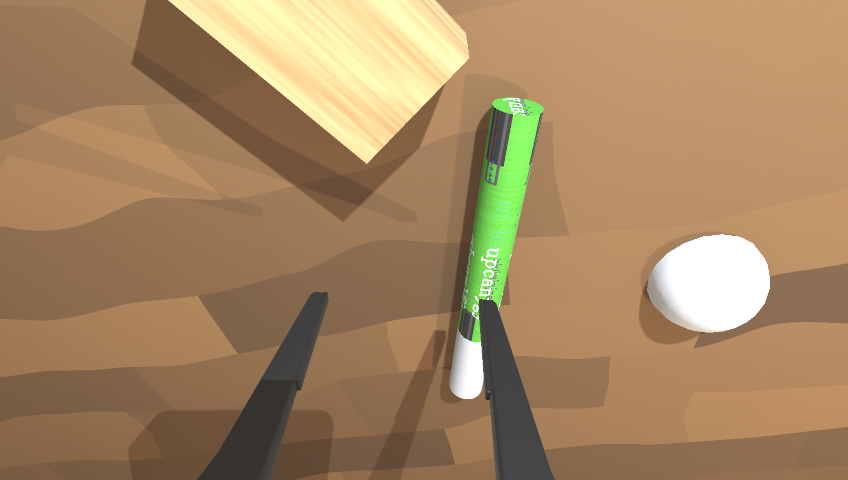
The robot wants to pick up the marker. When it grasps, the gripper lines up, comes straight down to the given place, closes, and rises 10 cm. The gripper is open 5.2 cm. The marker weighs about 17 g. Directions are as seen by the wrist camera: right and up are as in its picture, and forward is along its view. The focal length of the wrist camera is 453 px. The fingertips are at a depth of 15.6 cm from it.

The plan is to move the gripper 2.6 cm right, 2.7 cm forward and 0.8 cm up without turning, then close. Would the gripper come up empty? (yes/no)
no

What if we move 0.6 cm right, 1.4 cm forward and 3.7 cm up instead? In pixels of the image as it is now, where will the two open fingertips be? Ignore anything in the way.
(351, 193) and (489, 198)

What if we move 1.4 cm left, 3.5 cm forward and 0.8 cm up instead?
(313, 266) and (436, 271)

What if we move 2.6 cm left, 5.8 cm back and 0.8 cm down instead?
(153, 365) and (389, 377)
